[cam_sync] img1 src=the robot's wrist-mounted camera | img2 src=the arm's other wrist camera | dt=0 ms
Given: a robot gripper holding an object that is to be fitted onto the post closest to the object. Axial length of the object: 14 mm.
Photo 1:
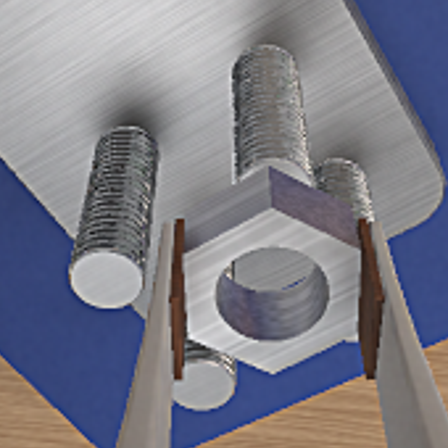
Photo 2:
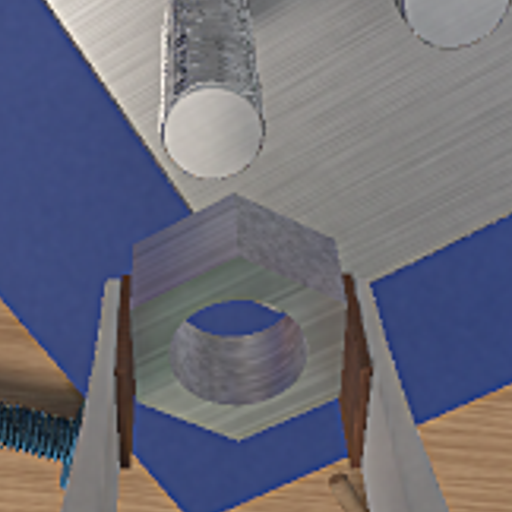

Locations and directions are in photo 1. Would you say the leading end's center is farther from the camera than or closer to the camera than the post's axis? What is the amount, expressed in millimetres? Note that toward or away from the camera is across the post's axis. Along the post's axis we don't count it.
Closer, 8.6 mm

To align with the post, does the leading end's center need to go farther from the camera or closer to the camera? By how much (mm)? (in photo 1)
Farther, 8.6 mm

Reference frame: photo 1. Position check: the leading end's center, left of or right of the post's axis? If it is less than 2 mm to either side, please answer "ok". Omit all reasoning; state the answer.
ok

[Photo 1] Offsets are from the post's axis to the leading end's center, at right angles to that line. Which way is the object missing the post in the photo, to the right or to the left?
It's missing it to the left.

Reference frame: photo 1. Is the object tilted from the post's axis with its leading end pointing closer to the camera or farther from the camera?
Farther
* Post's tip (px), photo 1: (274, 194)
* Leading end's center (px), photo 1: (268, 247)
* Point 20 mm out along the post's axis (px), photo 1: (278, 257)
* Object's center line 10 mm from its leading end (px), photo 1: (271, 282)
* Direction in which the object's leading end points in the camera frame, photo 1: [0.00, -0.54, 0.84]
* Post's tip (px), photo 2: (212, 134)
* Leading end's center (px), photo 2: (234, 287)
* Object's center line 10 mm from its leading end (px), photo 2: (237, 336)
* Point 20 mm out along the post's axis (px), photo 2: (216, 199)
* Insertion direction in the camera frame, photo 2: [0.00, -0.58, 0.82]
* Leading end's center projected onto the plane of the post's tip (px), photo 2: (227, 185)
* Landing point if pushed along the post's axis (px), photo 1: (263, 156)

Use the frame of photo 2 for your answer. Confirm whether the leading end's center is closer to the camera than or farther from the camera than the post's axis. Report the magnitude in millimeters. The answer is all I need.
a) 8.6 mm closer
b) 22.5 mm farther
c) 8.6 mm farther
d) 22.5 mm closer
c

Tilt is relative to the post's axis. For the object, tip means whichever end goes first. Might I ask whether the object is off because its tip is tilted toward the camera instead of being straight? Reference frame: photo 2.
Yes

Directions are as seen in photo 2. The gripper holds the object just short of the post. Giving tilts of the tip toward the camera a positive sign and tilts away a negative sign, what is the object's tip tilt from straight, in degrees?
+5°
